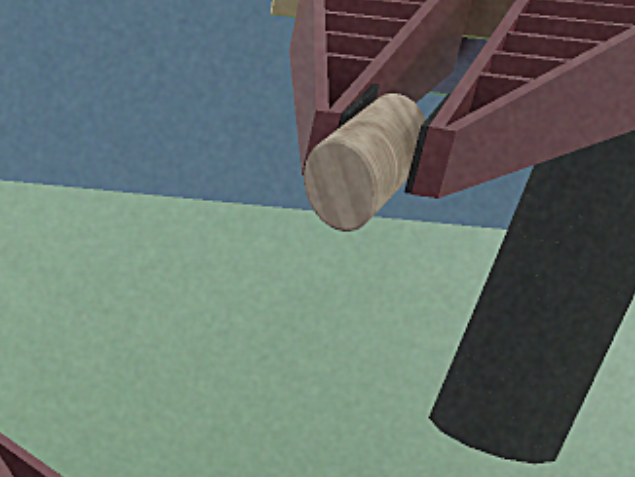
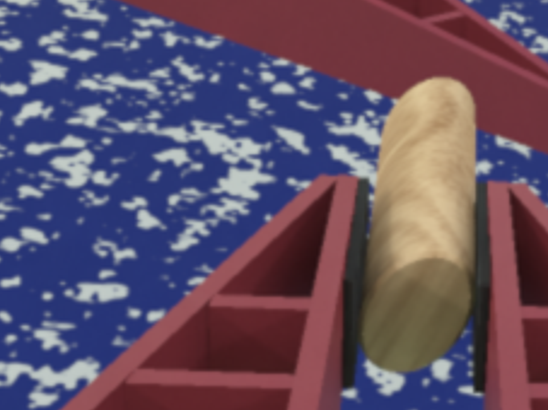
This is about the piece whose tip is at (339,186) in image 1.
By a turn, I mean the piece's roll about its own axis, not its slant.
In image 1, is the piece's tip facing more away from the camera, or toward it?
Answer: Toward
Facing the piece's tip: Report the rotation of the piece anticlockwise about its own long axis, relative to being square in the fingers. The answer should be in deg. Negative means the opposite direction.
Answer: +27.1
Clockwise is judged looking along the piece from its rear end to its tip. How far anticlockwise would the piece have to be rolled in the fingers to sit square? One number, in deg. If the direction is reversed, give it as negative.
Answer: +27.1
